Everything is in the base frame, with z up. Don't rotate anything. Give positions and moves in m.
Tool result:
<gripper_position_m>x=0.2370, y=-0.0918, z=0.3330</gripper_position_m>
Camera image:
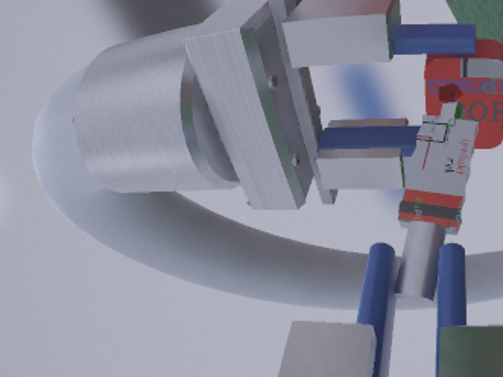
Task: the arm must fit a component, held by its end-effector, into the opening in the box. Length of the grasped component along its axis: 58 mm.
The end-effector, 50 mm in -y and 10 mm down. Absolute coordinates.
x=0.2370, y=-0.1418, z=0.3230
